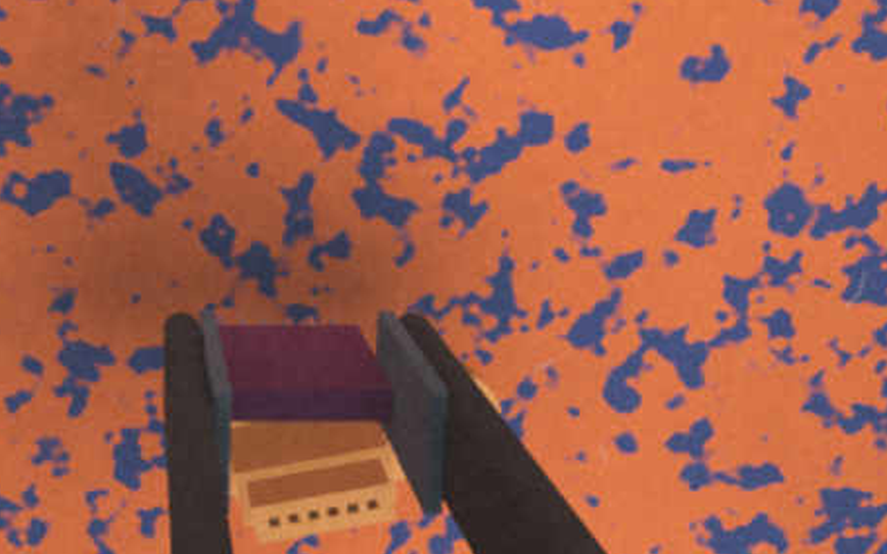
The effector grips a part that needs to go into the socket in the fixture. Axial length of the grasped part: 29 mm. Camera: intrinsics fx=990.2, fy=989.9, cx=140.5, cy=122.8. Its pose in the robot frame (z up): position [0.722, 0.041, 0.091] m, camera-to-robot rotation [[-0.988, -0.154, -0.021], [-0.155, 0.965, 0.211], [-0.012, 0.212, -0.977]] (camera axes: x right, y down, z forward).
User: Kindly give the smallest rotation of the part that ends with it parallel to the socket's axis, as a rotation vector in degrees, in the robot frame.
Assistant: [-2, 0, 0]
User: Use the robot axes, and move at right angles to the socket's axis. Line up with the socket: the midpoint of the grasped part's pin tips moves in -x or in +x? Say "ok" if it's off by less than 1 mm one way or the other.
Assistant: -x
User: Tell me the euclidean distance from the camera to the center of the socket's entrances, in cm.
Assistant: 19.0 cm
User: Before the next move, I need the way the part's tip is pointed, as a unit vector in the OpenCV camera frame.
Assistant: [0.00, -0.18, 0.98]
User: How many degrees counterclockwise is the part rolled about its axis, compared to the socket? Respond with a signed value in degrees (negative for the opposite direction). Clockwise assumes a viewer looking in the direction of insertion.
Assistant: -12
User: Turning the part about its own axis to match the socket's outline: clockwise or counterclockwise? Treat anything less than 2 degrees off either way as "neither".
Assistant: Counterclockwise
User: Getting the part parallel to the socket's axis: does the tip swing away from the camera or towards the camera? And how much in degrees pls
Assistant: 2 degrees towards
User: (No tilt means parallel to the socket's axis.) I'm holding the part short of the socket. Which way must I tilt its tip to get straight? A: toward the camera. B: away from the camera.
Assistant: A
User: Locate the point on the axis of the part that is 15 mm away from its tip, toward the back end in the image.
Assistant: (290, 359)
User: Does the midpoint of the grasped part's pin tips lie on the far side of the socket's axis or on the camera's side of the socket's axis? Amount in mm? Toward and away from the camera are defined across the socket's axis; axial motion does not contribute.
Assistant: 43 mm to the camera's side
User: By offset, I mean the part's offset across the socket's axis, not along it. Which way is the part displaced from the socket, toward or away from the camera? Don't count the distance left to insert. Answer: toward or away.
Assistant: toward
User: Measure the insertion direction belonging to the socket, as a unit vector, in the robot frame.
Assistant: [0.00, 0.00, -1.00]
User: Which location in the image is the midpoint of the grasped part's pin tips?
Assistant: (275, 320)
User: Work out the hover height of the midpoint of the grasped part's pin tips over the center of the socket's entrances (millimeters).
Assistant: 11
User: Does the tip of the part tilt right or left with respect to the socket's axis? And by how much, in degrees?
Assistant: 1 degree left
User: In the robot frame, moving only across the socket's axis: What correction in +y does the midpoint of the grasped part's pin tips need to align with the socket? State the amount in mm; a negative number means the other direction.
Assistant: +39
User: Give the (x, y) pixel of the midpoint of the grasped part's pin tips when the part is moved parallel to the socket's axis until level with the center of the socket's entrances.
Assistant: (267, 292)
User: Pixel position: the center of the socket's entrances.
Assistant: (323, 514)
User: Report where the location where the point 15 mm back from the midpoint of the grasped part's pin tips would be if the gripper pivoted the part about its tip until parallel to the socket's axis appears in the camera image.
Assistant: (288, 363)
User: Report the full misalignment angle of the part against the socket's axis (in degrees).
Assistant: 2
